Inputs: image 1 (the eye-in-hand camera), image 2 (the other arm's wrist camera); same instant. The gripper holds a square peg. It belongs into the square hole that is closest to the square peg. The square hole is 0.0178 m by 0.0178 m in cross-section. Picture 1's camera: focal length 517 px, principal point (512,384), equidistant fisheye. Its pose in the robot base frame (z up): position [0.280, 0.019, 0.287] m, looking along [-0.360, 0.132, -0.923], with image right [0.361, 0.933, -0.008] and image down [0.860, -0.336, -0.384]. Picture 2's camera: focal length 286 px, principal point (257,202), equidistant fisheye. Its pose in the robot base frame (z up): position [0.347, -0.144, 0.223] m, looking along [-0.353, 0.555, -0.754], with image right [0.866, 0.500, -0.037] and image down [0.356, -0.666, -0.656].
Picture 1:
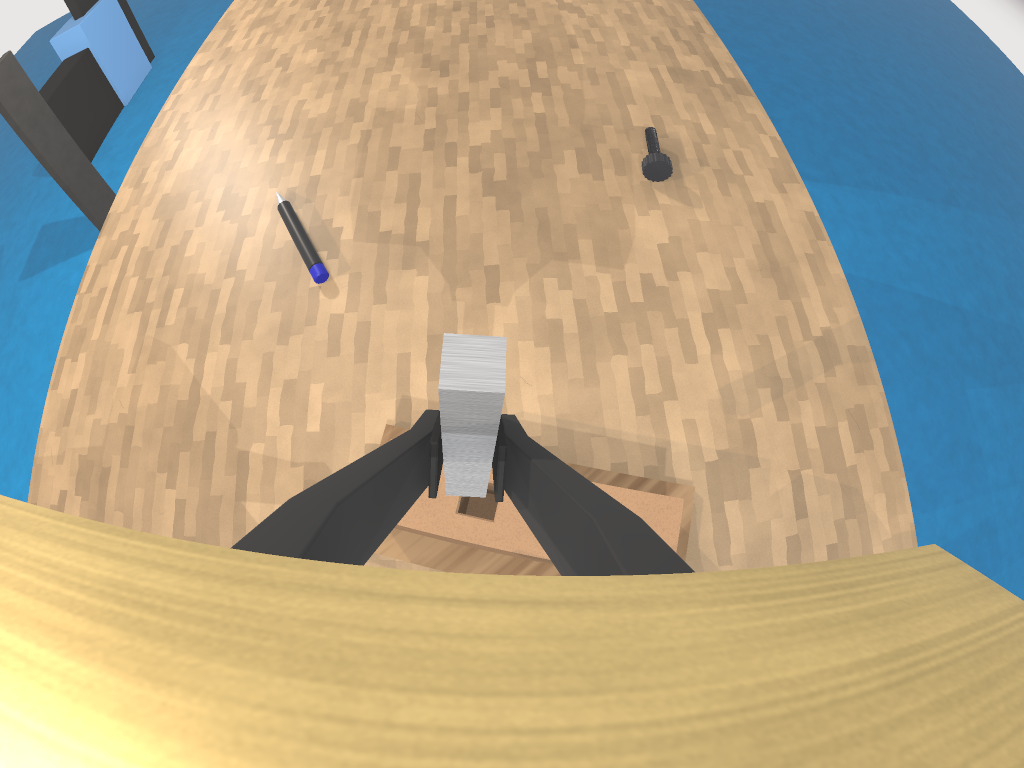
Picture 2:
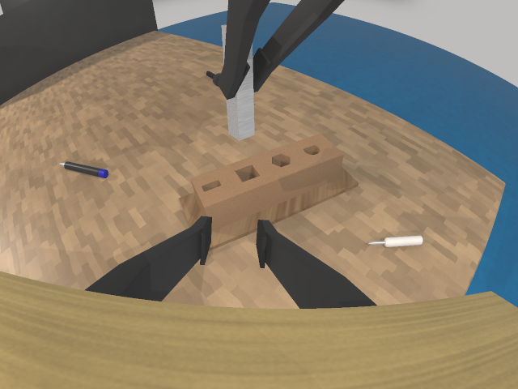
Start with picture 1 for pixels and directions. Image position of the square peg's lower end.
(466,477)
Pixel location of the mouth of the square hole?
(479,498)
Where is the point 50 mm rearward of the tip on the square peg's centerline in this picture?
(469,428)
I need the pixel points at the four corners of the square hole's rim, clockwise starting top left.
(466,477), (501,485), (493,520), (457,512)
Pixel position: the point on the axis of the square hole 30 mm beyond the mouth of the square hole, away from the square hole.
(474,486)
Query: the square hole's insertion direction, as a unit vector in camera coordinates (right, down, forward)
[0.01, 0.38, 0.92]
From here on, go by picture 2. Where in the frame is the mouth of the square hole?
(247,172)
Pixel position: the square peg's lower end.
(241,134)
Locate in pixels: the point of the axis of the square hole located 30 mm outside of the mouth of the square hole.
(245,147)
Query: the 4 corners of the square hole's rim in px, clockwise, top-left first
(235,169), (251,163), (260,174), (242,181)
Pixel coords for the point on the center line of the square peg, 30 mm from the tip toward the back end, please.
(239,101)
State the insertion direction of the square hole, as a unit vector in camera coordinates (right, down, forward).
[0.04, 0.66, 0.75]
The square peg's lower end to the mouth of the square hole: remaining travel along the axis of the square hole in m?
0.0444 m
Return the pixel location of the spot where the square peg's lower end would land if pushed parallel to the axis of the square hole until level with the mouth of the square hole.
(245,172)
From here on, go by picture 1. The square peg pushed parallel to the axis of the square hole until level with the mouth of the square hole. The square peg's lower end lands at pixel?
(475,497)
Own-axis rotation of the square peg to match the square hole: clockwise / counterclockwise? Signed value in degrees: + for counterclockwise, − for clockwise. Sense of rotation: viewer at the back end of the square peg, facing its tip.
-11
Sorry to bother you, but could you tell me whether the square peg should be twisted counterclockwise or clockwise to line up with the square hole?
Clockwise
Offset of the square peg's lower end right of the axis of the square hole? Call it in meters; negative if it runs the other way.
-0.0021
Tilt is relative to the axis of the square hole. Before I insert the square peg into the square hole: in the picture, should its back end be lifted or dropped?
Dropped
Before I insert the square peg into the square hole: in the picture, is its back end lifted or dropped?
Lifted
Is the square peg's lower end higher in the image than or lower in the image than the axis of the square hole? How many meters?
higher, 0.0007 m
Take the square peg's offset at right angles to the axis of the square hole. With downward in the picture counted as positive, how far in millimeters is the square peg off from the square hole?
-0.7 mm
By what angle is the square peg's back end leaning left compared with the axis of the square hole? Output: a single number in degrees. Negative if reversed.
-6
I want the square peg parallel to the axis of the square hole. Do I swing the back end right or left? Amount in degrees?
left, 6 deg
